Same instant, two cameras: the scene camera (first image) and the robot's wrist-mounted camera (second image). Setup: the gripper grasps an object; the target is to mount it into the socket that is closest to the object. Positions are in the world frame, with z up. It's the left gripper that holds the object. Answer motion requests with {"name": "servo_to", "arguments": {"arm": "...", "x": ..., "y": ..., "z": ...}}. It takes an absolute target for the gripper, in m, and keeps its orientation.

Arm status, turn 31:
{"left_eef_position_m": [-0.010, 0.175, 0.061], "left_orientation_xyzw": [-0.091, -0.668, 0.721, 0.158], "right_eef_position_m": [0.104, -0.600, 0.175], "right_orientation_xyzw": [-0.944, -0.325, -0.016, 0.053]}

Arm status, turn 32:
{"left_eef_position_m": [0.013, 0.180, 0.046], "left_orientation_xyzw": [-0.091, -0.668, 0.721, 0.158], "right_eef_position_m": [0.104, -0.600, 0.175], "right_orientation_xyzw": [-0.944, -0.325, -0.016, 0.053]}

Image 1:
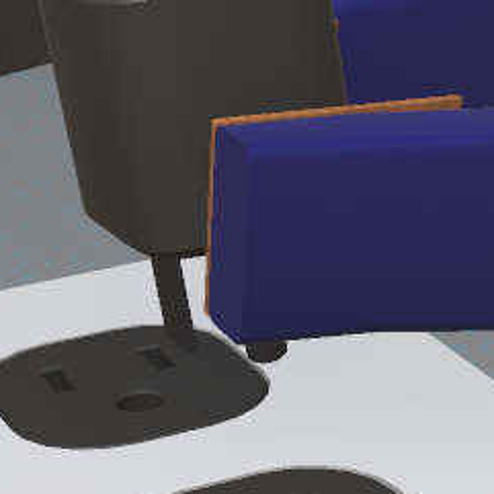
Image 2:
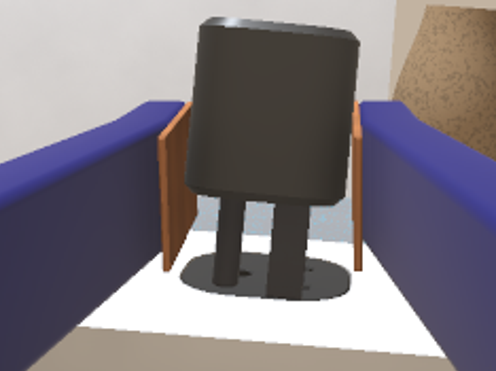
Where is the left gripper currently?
[0.013, 0.180, 0.046]
